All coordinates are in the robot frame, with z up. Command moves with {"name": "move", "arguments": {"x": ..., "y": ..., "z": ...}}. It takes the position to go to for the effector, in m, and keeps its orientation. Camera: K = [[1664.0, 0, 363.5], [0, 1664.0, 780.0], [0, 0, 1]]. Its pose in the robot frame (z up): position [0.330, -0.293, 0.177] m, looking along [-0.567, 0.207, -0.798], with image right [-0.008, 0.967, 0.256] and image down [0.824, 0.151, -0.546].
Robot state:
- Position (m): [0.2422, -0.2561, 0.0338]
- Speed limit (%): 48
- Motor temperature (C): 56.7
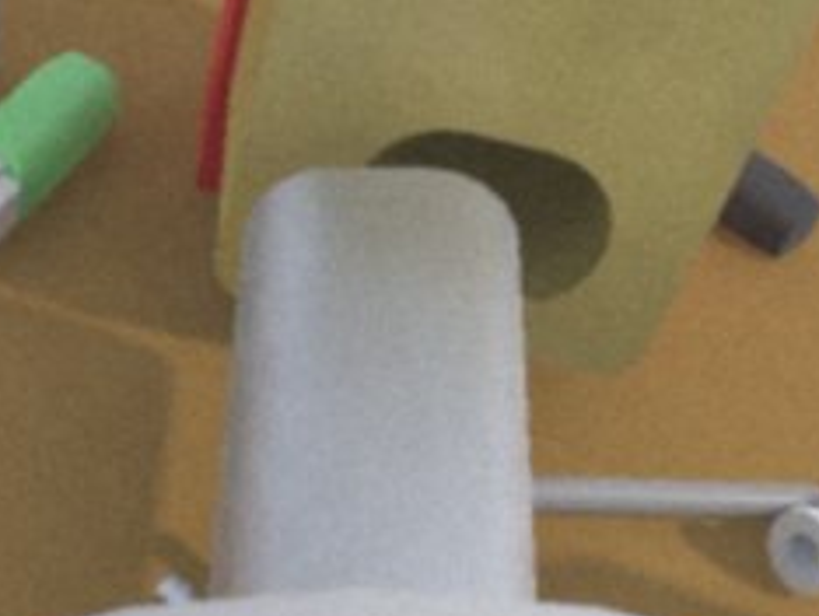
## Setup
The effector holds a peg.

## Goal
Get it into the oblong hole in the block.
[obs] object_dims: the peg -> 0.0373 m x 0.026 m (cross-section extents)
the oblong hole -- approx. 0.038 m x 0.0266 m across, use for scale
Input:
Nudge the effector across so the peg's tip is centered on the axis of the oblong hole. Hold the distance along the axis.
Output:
{"name": "move", "arguments": {"x": 0.2422, "y": -0.2413, "z": 0.0333}}
